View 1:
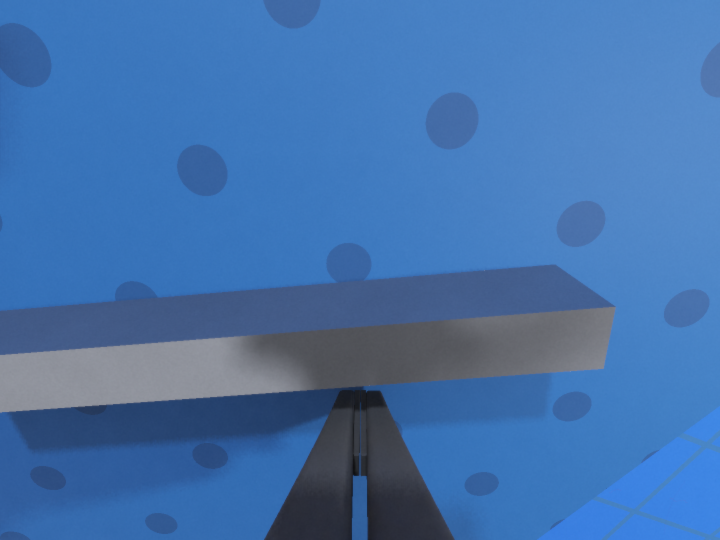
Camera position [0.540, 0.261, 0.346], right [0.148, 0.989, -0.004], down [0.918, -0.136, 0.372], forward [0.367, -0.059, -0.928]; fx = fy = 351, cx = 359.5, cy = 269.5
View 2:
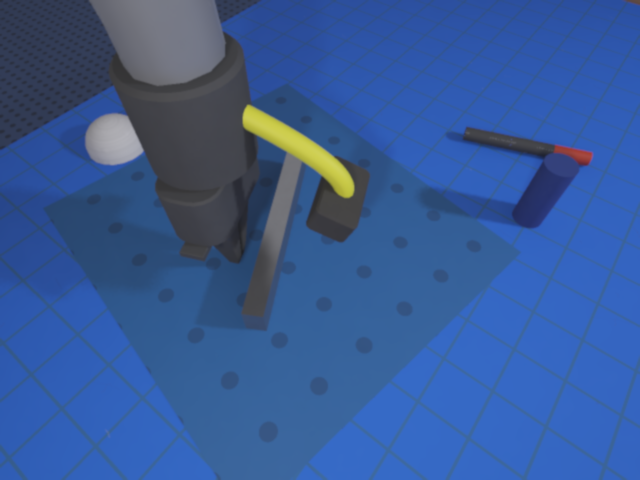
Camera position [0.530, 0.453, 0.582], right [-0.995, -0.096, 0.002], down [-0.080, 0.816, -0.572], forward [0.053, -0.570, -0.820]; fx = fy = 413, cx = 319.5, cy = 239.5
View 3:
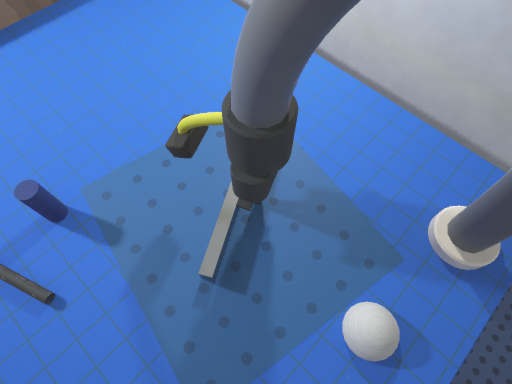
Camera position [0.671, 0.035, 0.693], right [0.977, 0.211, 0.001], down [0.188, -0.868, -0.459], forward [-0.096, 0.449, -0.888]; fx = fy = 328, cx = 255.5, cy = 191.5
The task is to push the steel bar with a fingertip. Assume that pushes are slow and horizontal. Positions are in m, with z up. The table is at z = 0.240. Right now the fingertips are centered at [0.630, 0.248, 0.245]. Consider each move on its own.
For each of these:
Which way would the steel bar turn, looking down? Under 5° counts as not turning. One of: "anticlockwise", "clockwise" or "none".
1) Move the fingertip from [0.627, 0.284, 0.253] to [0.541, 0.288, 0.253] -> anticlockwise
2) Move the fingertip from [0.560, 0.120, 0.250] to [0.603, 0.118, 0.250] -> anticlockwise
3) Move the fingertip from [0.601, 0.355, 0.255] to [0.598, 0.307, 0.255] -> none
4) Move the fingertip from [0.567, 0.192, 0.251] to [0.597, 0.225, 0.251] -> none
